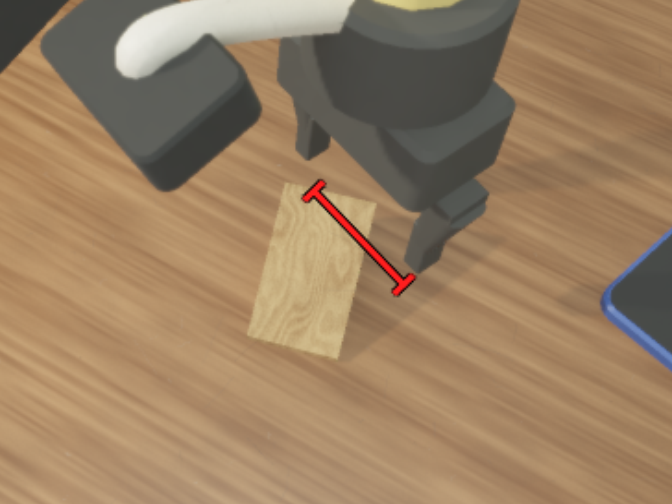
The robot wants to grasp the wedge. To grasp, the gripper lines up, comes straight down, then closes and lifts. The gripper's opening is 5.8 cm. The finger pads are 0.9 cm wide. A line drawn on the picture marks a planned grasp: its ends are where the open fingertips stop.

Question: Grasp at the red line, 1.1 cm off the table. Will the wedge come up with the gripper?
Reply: No
